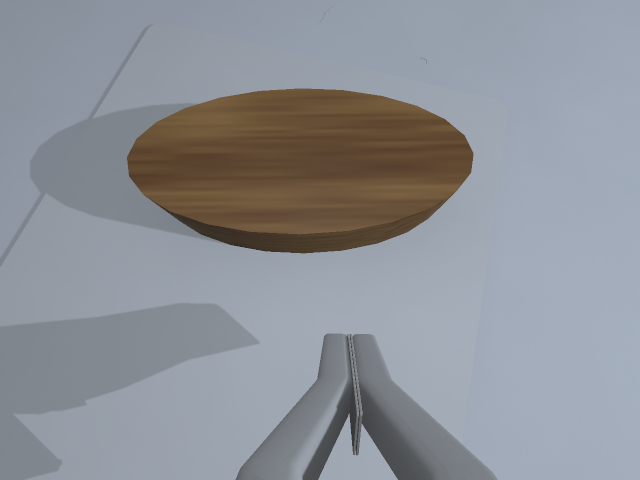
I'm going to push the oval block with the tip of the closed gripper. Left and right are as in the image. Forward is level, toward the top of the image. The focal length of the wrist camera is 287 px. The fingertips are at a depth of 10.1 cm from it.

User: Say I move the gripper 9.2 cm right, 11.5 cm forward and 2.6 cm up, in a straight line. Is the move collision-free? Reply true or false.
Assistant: true

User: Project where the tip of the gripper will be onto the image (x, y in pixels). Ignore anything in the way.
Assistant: (591, 31)

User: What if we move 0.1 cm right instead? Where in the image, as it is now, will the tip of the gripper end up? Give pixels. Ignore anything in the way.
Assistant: (352, 352)
